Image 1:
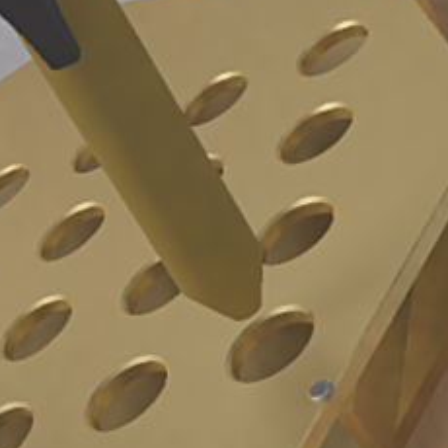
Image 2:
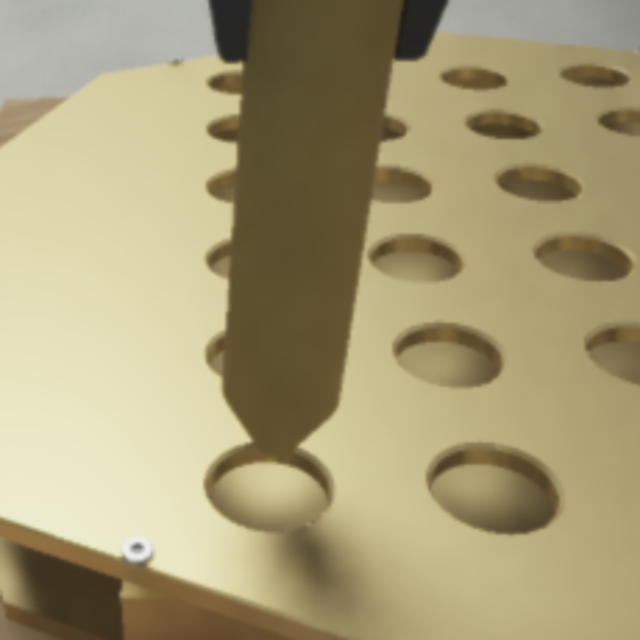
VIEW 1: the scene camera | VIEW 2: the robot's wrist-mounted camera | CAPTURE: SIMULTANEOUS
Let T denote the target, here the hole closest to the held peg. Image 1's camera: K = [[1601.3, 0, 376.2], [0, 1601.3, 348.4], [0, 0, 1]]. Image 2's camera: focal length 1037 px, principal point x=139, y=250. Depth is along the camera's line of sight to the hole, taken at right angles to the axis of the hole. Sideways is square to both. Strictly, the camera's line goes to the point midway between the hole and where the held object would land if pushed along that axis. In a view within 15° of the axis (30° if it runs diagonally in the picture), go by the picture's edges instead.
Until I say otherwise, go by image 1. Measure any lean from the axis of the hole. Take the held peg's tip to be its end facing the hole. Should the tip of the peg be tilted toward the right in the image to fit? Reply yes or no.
yes
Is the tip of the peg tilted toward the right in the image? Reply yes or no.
no
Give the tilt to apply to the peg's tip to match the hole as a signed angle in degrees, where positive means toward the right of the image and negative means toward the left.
+6°
